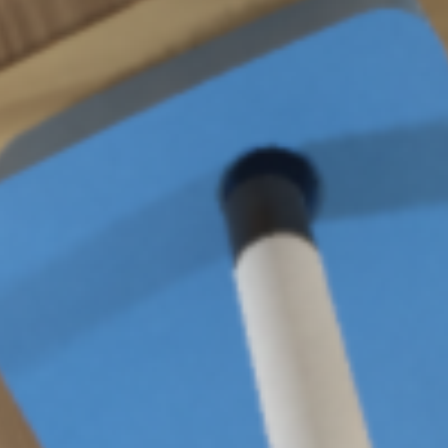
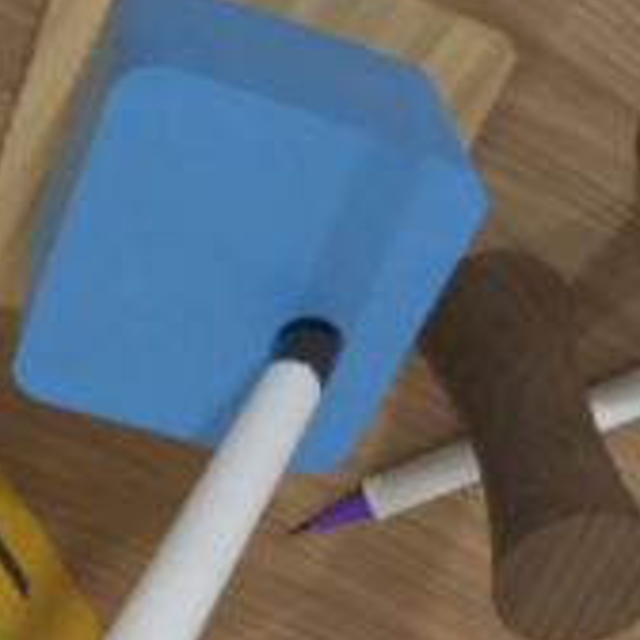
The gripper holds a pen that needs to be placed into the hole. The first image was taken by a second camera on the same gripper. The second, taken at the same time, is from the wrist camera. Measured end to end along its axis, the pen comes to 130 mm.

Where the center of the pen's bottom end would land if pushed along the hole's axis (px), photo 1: (263, 199)
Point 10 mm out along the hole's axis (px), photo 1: (269, 214)
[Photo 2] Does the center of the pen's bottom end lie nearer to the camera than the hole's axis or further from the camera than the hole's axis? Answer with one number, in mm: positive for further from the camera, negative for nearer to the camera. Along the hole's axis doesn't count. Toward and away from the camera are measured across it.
-1.1
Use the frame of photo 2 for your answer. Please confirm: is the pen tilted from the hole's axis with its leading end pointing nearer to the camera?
No
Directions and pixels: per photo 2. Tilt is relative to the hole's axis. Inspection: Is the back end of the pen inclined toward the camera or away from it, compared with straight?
The back end is inclined 12° toward the camera.
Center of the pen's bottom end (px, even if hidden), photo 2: (310, 351)
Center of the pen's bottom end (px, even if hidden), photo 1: (263, 204)
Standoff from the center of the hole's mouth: 2.7 mm
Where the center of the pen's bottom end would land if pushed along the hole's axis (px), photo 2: (309, 341)
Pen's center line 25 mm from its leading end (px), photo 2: (269, 425)
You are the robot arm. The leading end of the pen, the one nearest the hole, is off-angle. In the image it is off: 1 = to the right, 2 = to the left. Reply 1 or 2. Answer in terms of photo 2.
1
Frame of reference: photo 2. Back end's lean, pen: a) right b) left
b
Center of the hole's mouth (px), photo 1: (271, 192)
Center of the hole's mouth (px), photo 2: (308, 347)
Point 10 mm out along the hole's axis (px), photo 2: (314, 384)
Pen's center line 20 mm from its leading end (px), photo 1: (287, 308)
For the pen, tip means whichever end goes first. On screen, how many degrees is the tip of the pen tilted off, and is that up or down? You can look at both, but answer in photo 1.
20°, up
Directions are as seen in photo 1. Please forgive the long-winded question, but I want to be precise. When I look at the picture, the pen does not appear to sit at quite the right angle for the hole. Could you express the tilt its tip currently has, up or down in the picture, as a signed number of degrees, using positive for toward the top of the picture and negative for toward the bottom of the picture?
+20°
